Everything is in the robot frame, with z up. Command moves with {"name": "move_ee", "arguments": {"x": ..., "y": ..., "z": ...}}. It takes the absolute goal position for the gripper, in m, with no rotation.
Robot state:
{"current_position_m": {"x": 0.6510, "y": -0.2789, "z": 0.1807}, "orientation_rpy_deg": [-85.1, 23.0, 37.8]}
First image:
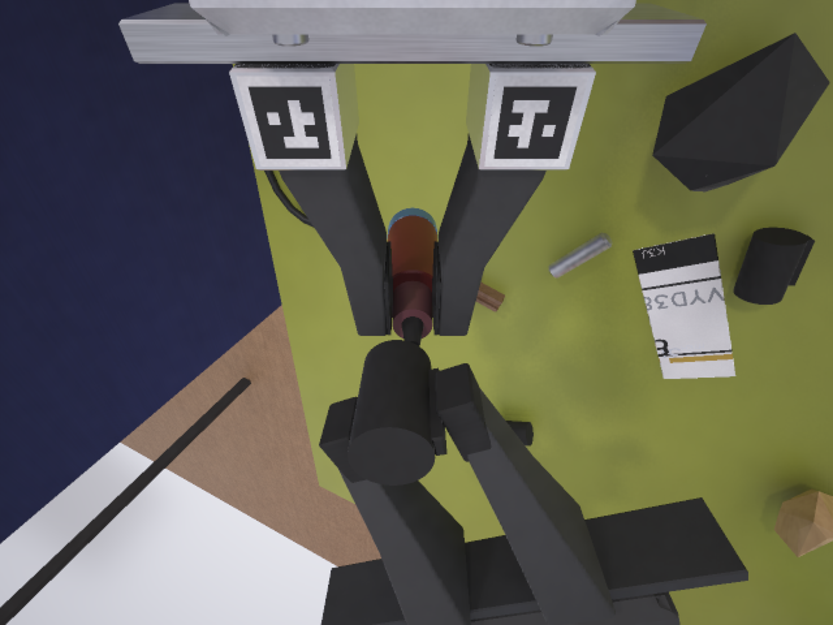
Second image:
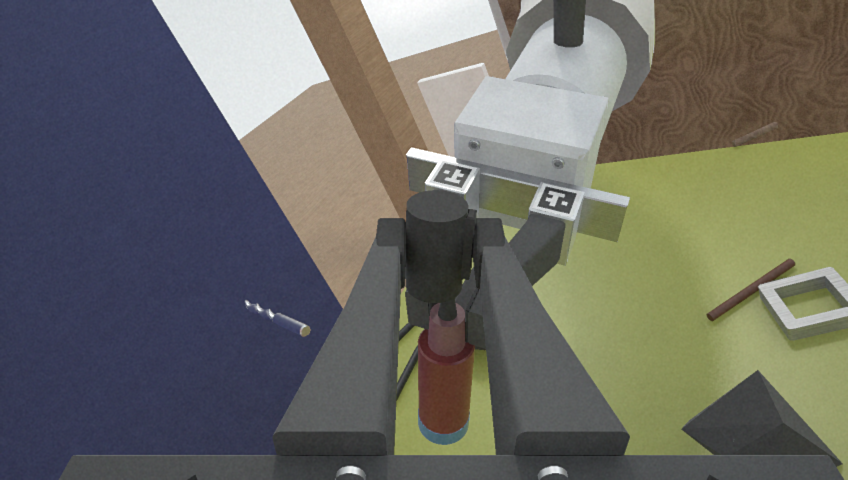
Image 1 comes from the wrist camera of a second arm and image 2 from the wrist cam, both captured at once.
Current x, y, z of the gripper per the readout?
{"x": 0.6510, "y": -0.2789, "z": 0.1807}
